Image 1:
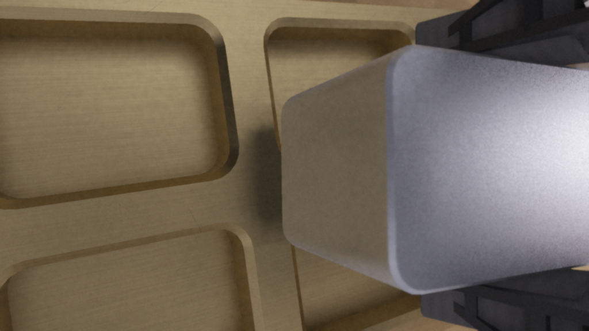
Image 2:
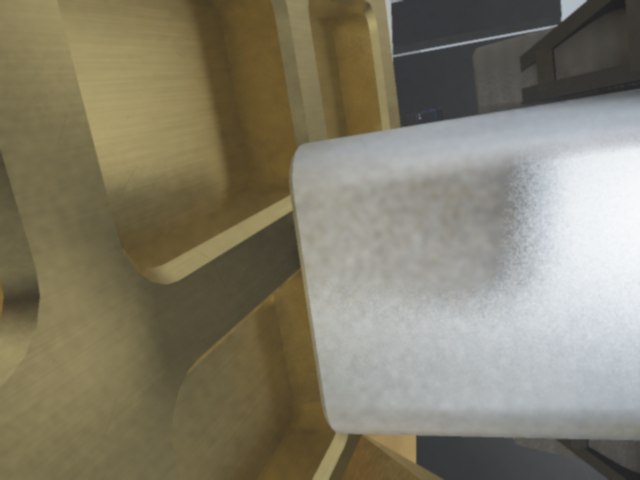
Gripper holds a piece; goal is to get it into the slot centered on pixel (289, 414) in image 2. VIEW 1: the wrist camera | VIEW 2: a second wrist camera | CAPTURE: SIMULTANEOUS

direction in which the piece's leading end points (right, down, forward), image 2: [-0.94, 0.09, 0.33]
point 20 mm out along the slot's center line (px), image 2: (404, 421)
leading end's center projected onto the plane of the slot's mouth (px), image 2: (284, 263)
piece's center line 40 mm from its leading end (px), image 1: (505, 167)
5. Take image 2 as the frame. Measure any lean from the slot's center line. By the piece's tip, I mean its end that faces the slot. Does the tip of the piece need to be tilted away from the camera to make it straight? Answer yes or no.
yes
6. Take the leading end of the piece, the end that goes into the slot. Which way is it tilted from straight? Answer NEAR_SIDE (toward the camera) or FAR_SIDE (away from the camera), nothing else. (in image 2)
NEAR_SIDE
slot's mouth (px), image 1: (356, 88)
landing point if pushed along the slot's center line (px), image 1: (344, 171)
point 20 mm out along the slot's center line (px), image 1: (401, 72)
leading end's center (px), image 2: (359, 259)
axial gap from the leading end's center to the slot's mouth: 13.7 mm
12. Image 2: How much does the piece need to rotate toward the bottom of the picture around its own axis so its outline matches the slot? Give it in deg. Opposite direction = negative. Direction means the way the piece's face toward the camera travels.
7
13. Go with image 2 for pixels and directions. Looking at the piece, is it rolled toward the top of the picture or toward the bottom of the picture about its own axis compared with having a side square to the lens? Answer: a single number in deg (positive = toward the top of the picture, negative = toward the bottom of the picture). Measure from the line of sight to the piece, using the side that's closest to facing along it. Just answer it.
-10
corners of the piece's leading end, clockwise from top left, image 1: (282, 95), (445, 106), (448, 230), (284, 246)
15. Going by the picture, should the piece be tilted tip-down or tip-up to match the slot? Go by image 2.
tip-up
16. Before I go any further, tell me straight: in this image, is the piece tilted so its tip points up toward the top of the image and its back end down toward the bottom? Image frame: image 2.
No
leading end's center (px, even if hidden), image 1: (373, 169)
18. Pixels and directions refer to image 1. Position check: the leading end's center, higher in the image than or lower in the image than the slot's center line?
lower
